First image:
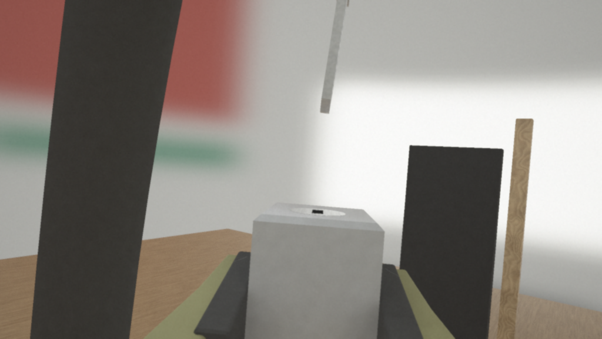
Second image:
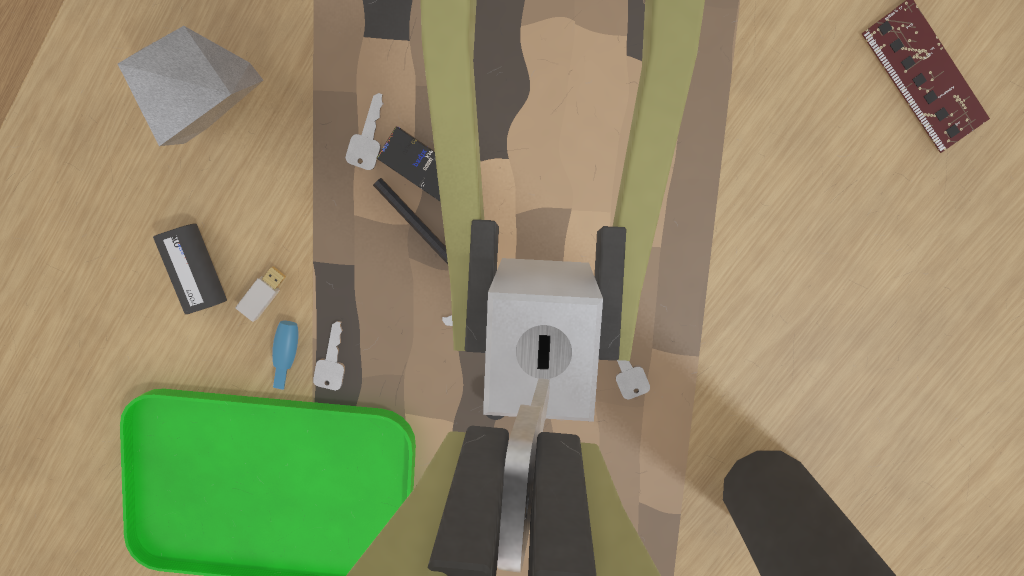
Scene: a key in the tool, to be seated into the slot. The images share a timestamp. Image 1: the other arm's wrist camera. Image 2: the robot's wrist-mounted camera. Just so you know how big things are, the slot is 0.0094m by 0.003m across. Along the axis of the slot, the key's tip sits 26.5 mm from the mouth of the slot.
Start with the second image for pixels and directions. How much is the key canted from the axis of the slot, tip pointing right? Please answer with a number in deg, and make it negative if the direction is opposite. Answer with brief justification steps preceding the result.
Tip at [543, 393]
50 mm back along its center line: [515, 507]
If it were straight, that would be at [542, 510]
The difference has a component of 27.7 px left
At about 6.63 px/mm, that's 27.7 / 6.63 = 4.2 mm
Its tail end leans asin(4.2 / 50) = 5° that way, so its tip points right
=> +5
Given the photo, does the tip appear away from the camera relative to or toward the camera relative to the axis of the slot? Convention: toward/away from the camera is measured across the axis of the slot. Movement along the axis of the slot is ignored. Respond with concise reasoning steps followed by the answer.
The second image: tip at [543, 393], slot at [543, 352]
The first image: tip at [324, 112], slot at [317, 211]
Let g be the gap along the axis, d the offset away from the second image's camera, and s the offset to the right in the second image
s ≈ 0.0 mm
In the second image it looks 9.1 mm out along the axis: 0.29 g + 0.96 d = 9.1
In the first image it looks 26.5 mm out along the axis: 0.99 g + 0.11 d = 26.5
Solving: g = 26.6 mm, d = 1.4 mm
=> away
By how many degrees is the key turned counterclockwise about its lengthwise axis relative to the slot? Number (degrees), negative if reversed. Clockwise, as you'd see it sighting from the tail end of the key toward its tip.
-1
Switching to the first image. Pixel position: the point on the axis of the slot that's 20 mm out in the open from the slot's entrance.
[323, 136]
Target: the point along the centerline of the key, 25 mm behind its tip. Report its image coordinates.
[339, 20]
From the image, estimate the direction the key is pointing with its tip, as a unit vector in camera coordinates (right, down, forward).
[-0.16, 0.99, 0.01]
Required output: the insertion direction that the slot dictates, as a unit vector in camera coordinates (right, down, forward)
[-0.07, 1.00, 0.01]
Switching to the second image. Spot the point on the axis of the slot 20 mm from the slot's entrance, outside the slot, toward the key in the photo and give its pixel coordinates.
[543, 377]
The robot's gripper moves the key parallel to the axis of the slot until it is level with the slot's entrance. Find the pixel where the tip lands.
[544, 357]
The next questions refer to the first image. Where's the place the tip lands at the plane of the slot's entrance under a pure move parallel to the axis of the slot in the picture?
[317, 211]
